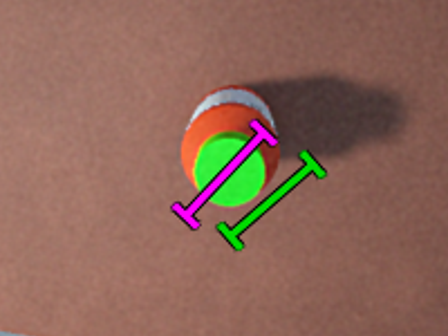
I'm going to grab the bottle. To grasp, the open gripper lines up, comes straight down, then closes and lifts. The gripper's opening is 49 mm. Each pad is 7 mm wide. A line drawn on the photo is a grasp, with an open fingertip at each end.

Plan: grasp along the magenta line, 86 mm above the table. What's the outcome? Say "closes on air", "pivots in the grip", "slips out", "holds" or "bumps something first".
holds
